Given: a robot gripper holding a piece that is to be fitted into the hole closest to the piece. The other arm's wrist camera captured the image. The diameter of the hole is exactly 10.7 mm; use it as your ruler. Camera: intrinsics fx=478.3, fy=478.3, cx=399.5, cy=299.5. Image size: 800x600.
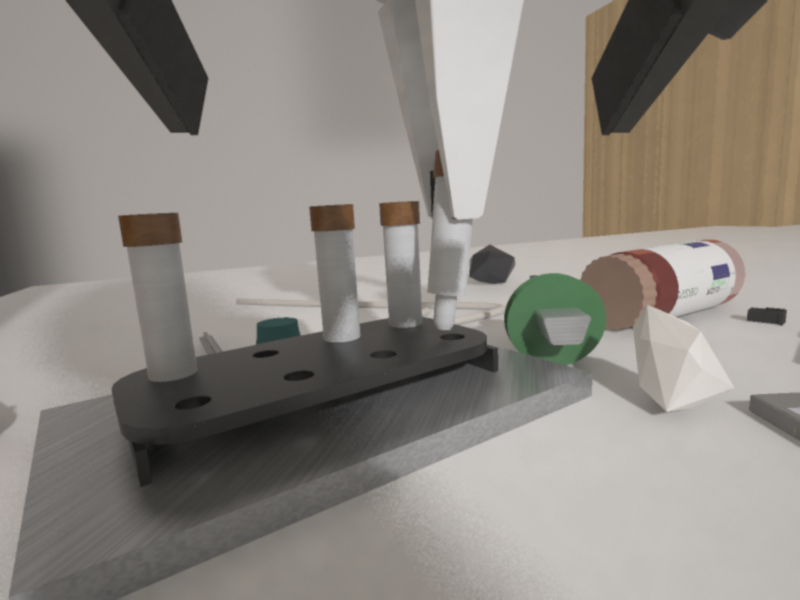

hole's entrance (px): x=452, y=336
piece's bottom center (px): x=443, y=328
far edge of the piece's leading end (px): x=443, y=327
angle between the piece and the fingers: 8.3 degrees
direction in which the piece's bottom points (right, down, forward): [-0.07, 0.99, 0.11]
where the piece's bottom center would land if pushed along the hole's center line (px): x=443, y=336
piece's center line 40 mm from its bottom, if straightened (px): x=439, y=236
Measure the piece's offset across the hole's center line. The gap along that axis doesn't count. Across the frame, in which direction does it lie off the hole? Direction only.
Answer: left
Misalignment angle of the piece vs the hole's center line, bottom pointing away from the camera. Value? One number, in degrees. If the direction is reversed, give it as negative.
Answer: -5.1
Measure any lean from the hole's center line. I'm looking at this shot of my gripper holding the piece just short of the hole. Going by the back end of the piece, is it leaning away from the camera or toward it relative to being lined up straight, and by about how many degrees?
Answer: Away from the camera, 5.1°
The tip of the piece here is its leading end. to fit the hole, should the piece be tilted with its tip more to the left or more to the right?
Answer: right
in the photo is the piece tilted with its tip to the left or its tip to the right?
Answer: left
